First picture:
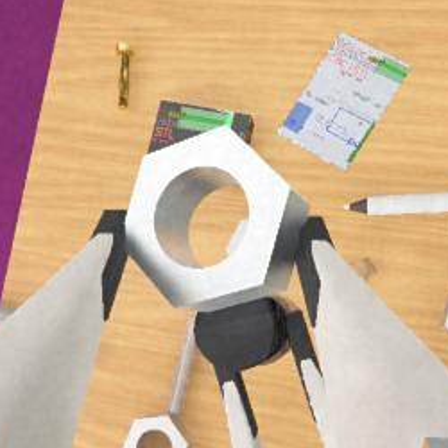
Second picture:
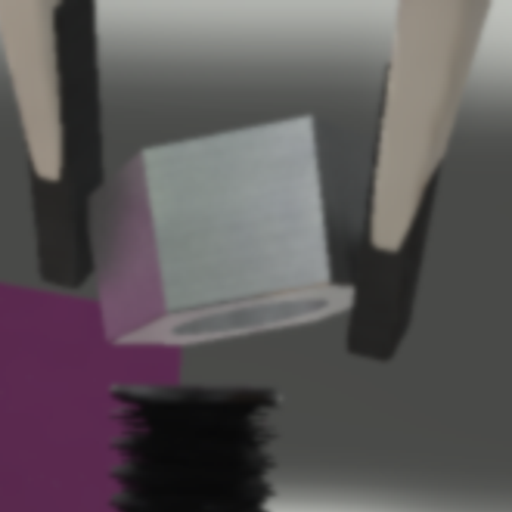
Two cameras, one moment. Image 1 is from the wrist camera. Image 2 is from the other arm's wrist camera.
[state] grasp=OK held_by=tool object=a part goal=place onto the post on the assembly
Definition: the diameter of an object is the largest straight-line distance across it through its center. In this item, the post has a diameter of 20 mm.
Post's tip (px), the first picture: [234, 329]
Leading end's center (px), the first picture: [230, 231]
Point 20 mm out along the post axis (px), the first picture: [218, 330]
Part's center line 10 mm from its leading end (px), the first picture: [213, 223]
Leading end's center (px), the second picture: [249, 317]
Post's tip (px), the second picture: [195, 386]
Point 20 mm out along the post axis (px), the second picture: [200, 185]
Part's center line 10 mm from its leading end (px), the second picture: [238, 233]
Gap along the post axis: 8.0 mm
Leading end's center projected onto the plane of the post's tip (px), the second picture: [246, 385]
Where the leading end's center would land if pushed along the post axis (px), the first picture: [236, 236]
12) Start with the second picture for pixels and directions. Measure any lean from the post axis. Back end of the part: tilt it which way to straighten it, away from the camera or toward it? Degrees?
Toward the camera, 5°
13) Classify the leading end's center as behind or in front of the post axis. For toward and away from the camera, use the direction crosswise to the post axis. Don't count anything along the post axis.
Behind
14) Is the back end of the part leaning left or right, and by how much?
Left, 11°
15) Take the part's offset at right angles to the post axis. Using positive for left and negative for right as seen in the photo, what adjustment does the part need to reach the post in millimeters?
+6.1 mm
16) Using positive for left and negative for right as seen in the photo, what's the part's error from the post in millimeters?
-6.1 mm
